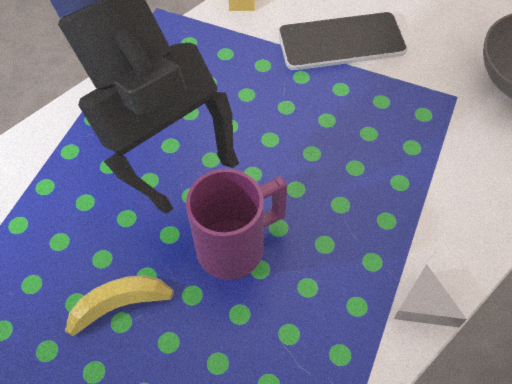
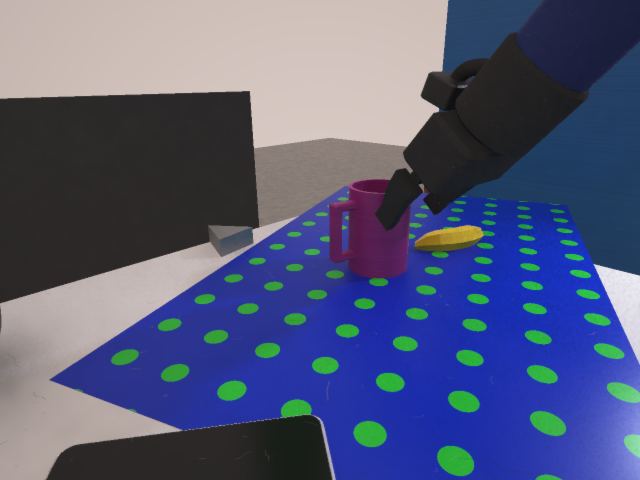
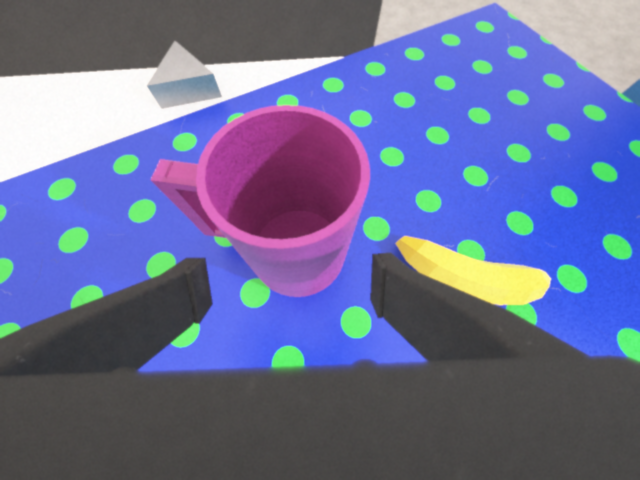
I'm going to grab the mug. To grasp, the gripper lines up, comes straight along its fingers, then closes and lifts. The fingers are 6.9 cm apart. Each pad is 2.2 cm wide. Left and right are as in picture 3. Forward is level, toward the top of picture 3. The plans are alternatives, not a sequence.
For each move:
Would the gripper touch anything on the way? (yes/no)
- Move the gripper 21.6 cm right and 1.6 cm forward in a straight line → yes
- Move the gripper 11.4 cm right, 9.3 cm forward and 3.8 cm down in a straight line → yes
